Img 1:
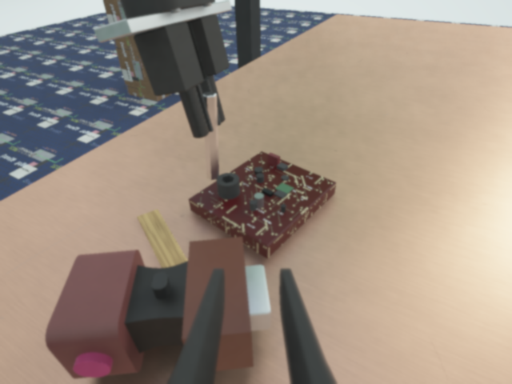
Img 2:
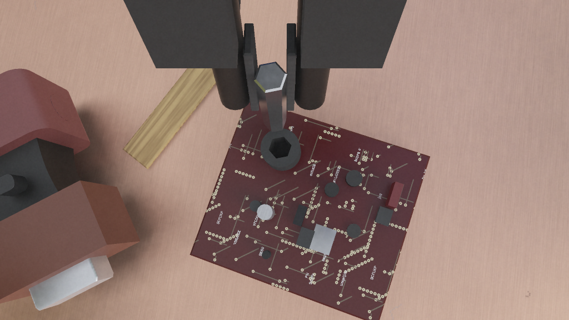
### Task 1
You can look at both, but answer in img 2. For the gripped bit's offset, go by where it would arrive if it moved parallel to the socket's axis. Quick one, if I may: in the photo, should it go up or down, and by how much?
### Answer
Down, 10.7 mm
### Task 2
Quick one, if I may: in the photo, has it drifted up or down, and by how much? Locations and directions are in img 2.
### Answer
Up, 10.7 mm
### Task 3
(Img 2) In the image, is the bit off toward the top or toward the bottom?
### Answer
Top
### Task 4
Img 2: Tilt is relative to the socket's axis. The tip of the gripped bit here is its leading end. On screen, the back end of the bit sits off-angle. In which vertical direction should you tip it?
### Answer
Up
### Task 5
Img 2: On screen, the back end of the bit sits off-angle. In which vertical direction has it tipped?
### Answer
Down
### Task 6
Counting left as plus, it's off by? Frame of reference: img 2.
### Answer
2.0 mm
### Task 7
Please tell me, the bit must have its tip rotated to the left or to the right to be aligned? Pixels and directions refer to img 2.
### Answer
To the right.
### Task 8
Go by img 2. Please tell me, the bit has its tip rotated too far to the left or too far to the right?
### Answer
Too far to the left.
